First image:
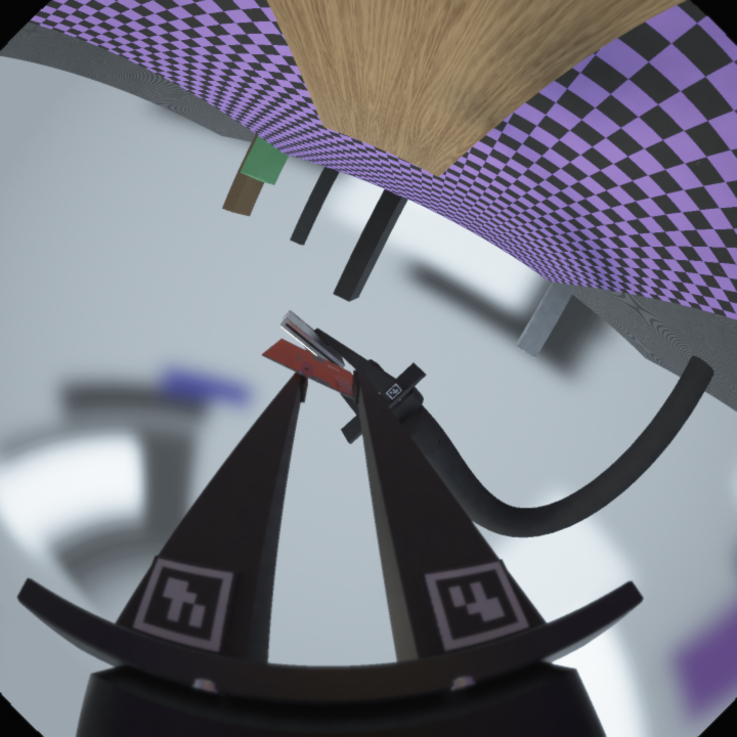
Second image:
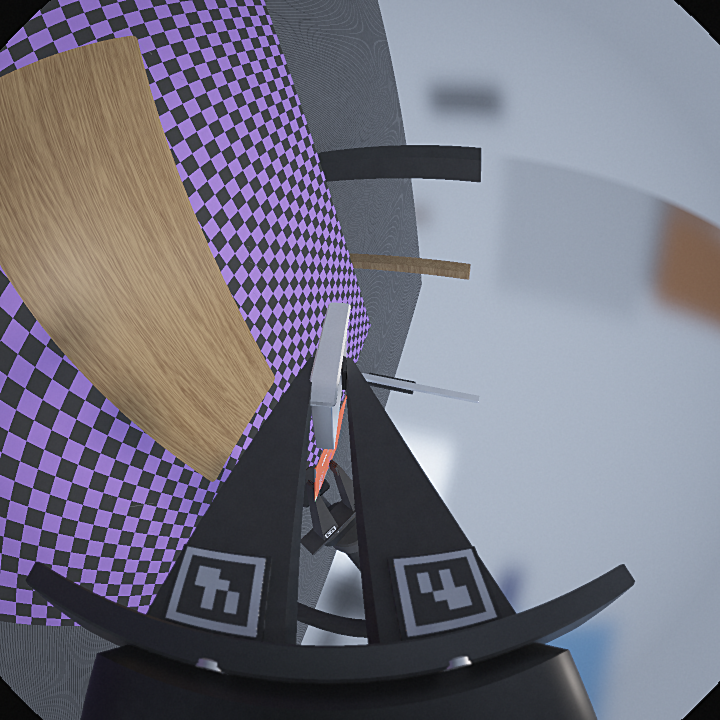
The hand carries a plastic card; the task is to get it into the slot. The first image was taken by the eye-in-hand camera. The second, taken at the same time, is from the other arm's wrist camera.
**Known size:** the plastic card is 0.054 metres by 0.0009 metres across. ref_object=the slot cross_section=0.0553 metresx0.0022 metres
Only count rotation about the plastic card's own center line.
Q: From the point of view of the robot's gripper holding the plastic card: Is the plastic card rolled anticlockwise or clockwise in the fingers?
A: clockwise

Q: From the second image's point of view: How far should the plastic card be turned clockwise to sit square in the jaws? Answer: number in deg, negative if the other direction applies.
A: 24
